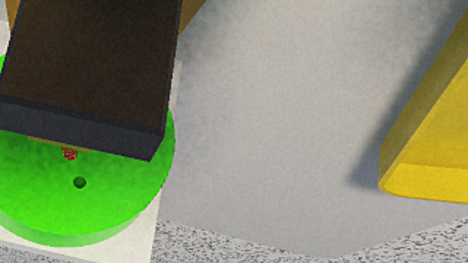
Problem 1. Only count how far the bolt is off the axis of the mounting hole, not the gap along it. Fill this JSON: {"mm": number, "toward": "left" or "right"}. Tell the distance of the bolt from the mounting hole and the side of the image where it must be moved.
{"mm": 5.3, "toward": "right"}
